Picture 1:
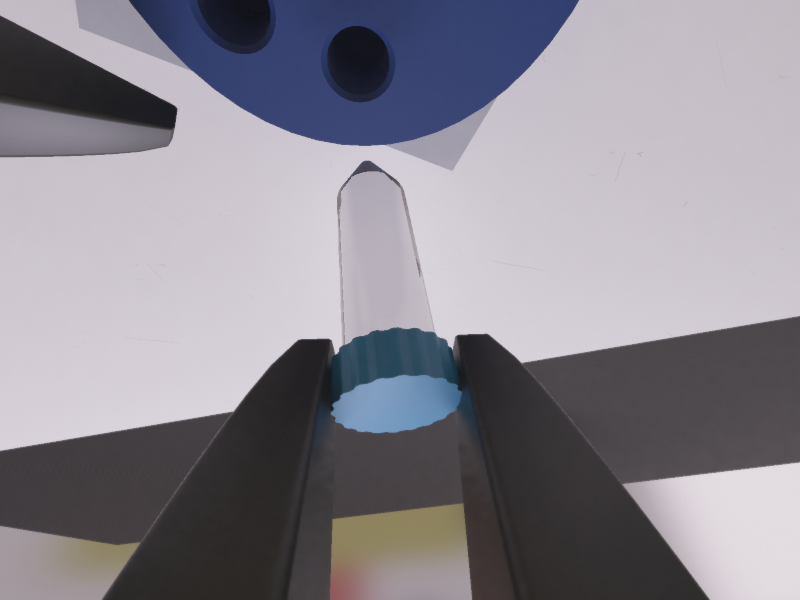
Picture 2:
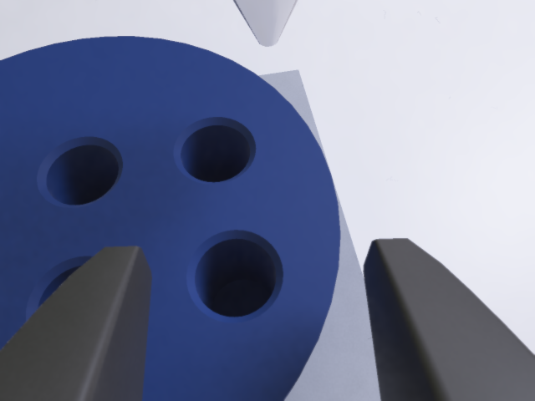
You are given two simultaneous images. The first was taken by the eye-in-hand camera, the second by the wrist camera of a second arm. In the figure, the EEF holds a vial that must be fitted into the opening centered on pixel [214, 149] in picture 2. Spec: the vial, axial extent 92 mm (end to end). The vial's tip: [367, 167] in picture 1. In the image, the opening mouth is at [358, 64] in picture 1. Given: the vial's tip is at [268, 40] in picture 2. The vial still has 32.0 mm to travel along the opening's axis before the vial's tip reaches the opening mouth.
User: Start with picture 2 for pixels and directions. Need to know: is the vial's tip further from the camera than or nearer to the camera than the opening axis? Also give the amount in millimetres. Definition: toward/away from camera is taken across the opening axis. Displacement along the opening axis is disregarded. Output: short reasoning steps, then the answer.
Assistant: Picture 2: tip at [268, 40], opening at [214, 149]
Picture 1: tip at [367, 167], opening at [358, 64]
Let g be the gap along the axis, d the offset away from picture 2's camera, and s the offset to the right in picture 2
s ≈ 19.1 mm
In picture 2 it looks 27.0 mm out along the axis: 0.59 g + 0.8 d - 0.09 s = 27.0
In picture 1 it looks 3.6 mm across the axis (right is positive): 0.92 d - 0.4 s = 3.6
Solving: g = 32.1 mm, d = 12.2 mm
=> further, 12.2 mm
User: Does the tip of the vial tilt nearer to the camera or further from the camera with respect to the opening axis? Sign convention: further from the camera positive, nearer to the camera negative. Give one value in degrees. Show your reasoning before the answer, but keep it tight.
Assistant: If it were straight, the vial would be seen about 50° from end-on
It's seen about 53° from end-on
Its tail end leans 53 - 50 = 3° further from the camera, so its tip points nearer to the camera
=> -3
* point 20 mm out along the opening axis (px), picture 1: [358, 87]
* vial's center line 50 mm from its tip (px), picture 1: [379, 265]
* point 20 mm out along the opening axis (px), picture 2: [206, 108]
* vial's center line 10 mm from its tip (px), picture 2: [266, 6]
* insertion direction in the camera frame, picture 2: [0.01, 0.47, 0.88]
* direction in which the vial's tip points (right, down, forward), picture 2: [0.04, 0.52, 0.85]
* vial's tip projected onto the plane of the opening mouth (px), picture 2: [268, 115]
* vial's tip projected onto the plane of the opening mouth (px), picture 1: [366, 124]
